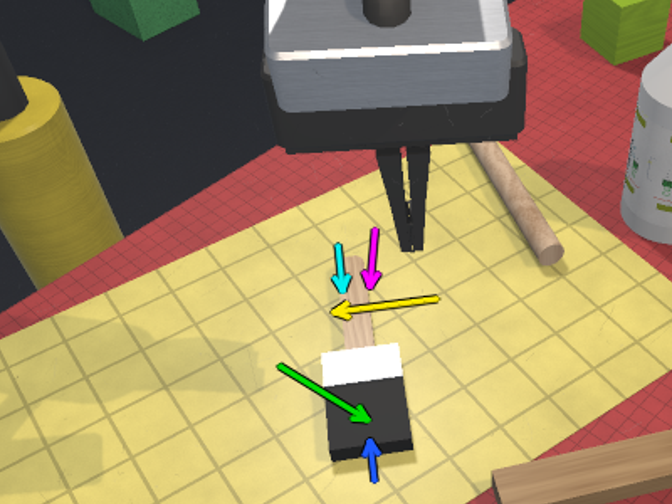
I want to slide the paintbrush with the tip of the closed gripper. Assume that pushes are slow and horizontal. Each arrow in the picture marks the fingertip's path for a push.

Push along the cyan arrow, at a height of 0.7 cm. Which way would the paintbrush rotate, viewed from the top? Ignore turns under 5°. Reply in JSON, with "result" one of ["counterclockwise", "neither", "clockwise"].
{"result": "neither"}
